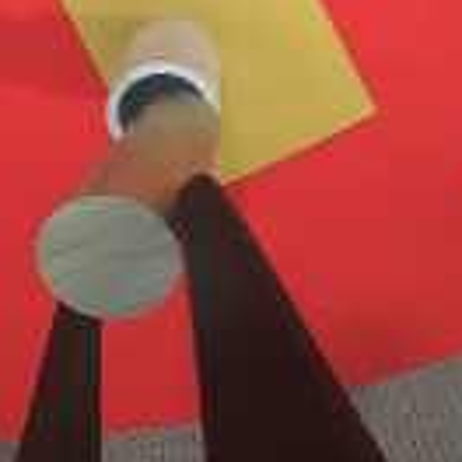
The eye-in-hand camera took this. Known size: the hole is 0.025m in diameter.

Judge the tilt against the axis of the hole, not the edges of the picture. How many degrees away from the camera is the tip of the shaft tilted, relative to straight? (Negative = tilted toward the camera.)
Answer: 9°
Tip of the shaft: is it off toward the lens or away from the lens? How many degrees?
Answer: Away from the lens, 9°
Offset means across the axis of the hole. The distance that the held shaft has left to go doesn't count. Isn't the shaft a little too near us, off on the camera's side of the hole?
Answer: No
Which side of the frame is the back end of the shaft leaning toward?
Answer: Left
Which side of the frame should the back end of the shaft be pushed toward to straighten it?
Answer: Right
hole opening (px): (162, 114)
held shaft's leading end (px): (180, 130)
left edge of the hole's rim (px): (117, 108)
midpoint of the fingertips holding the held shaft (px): (137, 238)
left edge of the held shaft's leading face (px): (138, 124)
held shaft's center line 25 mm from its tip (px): (168, 151)
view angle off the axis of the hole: 21 deg
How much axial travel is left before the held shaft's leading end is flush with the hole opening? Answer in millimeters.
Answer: Hard to tell from this far: probably 0 to 23 mm. A closer look would settle it.
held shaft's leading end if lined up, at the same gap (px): (161, 118)
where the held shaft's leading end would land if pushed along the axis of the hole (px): (180, 126)
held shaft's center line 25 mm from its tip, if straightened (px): (175, 167)
